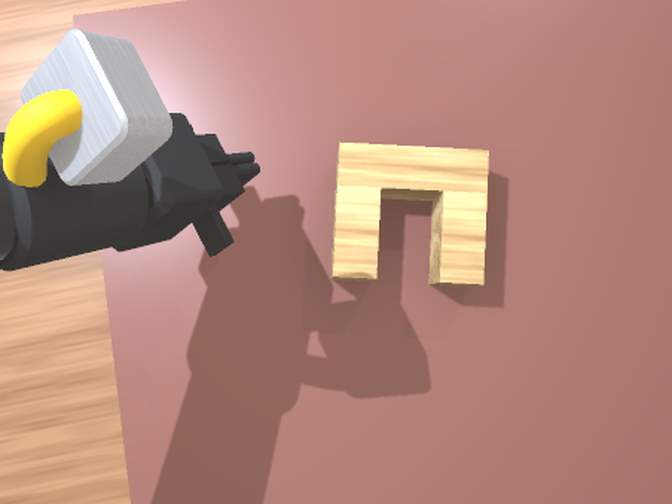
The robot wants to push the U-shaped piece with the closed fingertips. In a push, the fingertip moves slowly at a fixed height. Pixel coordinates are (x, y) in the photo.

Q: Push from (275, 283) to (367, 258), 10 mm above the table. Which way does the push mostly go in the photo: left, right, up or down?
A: right

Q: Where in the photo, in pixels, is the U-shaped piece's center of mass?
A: (407, 209)

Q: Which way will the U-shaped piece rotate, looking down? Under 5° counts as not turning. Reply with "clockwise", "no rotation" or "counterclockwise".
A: counterclockwise
